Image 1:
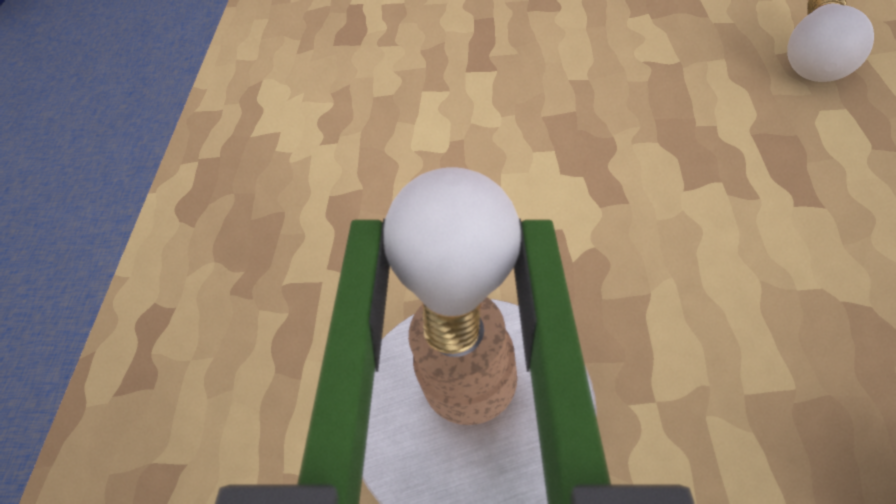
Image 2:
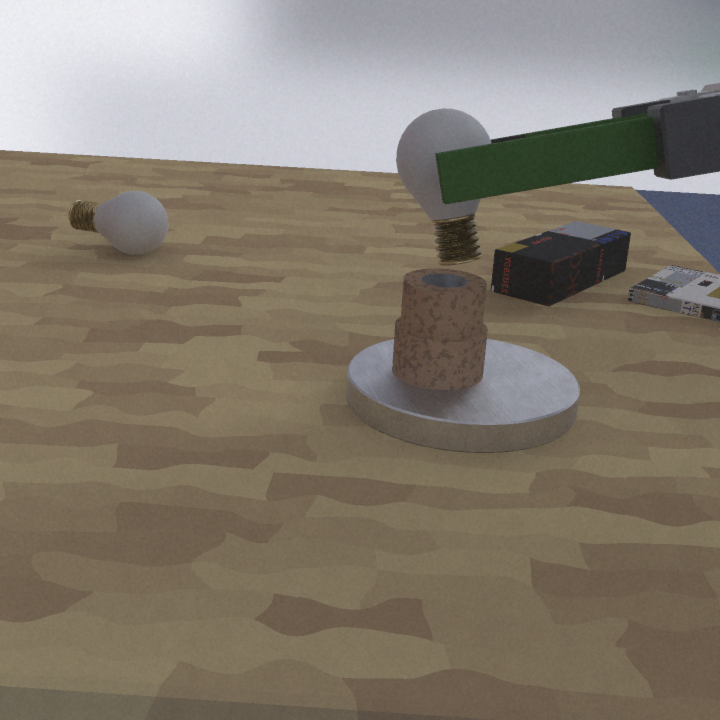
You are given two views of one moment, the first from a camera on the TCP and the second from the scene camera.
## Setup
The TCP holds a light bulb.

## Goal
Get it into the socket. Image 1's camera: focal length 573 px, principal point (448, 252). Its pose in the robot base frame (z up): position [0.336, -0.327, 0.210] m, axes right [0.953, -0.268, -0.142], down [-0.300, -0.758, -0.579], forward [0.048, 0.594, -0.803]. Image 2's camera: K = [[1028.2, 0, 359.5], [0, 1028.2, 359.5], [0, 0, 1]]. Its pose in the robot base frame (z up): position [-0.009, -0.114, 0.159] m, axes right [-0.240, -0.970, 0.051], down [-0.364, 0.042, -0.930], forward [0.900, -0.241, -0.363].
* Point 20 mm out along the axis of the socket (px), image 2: (449, 228)
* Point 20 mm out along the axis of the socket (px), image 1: (447, 298)
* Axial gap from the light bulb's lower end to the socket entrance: 7.9 mm
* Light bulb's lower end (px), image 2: (460, 261)

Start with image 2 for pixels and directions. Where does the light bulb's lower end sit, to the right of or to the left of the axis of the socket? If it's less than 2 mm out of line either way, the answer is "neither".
Right

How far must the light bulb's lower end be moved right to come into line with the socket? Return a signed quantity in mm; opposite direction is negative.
-4.9
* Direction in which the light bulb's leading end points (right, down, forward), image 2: [0.17, 0.96, 0.22]
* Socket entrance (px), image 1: (456, 331)
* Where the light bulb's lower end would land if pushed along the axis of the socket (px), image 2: (458, 281)
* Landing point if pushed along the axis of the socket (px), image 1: (454, 345)

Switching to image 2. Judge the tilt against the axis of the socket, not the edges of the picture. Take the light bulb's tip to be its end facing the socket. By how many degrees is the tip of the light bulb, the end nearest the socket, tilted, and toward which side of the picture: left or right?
13° to the right

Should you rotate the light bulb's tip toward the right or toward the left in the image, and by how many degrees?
Toward the left, 13°
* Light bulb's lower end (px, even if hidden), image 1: (451, 333)
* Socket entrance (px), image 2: (445, 280)

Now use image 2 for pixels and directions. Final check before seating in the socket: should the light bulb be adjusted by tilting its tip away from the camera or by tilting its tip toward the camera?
It should be adjusted by tilting its tip 7° away from the camera.

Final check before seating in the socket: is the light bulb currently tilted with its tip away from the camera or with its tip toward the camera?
It is tilted with its tip 7° toward the camera.
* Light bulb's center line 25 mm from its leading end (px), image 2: (449, 193)

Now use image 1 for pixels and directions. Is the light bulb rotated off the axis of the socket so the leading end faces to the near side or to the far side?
Near side

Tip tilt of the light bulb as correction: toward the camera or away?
As correction, the tip should be tilted 11° away from the camera.
